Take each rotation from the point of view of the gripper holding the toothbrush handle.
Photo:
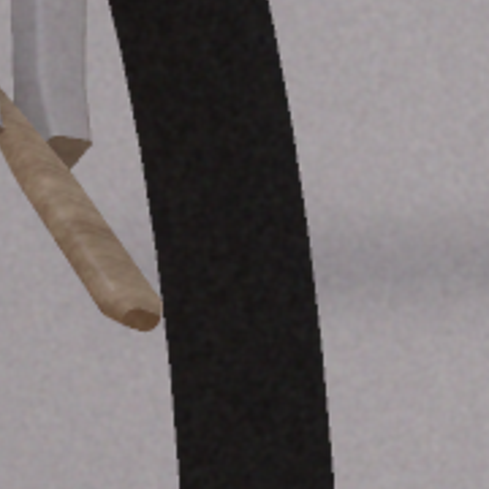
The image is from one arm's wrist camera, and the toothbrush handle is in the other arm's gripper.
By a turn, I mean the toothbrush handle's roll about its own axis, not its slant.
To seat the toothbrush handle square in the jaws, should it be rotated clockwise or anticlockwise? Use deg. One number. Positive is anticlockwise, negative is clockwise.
-16

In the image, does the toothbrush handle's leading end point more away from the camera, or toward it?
Toward
